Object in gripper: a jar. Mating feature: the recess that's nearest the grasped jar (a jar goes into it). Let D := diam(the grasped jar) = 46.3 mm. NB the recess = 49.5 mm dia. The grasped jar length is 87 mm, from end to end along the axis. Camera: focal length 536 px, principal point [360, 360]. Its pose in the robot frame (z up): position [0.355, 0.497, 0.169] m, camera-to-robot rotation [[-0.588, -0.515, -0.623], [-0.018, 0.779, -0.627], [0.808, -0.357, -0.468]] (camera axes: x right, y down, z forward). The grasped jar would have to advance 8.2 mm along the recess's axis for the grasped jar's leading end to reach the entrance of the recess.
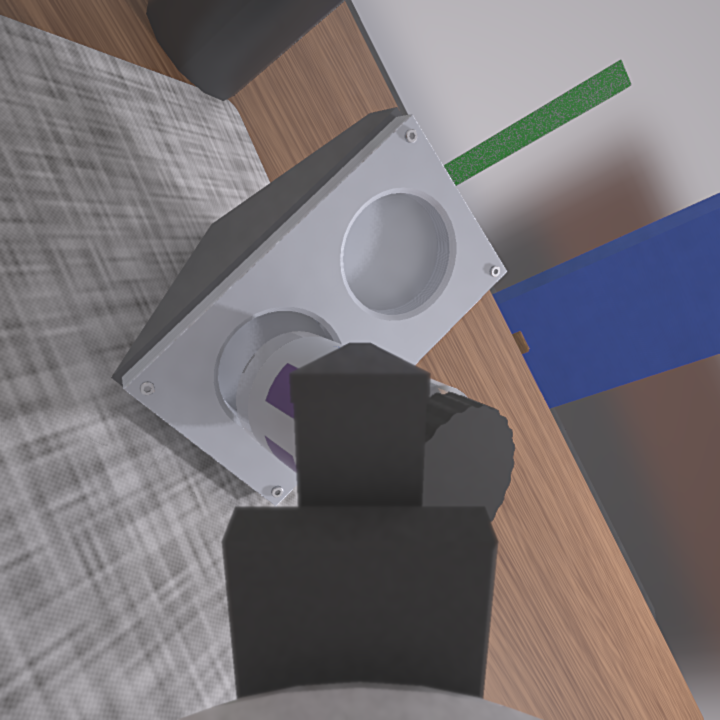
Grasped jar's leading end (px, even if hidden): [289, 389]
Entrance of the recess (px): [282, 373]
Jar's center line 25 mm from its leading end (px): [326, 410]
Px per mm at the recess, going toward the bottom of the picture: 2.4
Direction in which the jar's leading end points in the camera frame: [-0.61, -0.25, 0.75]
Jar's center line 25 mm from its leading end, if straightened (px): [311, 414]
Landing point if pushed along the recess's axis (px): [283, 382]
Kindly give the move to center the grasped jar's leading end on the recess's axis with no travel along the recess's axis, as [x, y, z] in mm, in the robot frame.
[2.7, -2.0, 1.8]
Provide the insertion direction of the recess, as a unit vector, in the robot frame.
[-0.14, -0.76, -0.63]
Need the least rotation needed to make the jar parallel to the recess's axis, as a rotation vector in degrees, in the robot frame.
[-10, 7, -6]
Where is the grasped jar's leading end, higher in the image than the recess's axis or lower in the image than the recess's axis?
Lower
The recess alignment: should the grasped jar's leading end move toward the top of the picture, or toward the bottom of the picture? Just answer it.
Up
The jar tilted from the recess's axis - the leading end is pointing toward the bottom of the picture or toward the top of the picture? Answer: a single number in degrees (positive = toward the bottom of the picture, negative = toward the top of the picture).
1
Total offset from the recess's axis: 4 mm
